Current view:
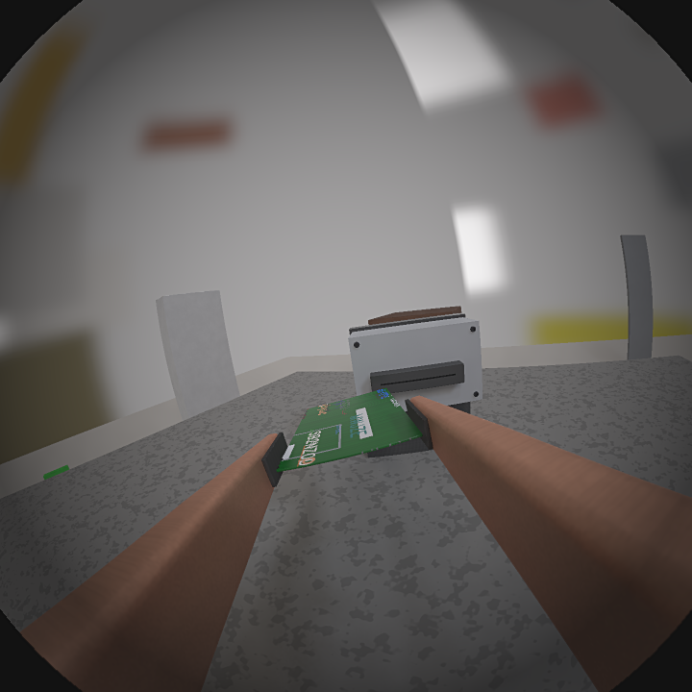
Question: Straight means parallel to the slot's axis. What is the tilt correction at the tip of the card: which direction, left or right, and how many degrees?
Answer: Right, 7°
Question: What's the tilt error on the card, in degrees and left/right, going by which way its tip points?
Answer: 7° left
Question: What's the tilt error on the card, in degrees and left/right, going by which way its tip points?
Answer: 7° left
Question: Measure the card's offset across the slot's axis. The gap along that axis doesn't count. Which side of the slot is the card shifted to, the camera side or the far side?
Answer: The far side, 3 mm.
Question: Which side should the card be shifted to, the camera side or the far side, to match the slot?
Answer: The camera side, 3 mm.
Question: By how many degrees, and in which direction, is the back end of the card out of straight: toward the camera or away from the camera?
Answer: 6°, toward the camera
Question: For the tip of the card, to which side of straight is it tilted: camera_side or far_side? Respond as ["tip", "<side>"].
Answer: ["tip", "far_side"]
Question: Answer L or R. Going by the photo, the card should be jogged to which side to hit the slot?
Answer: R
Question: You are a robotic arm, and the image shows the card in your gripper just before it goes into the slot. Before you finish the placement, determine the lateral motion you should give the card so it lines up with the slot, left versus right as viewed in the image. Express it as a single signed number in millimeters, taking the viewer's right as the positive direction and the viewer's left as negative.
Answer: +50 mm
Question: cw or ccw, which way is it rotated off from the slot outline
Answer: ccw
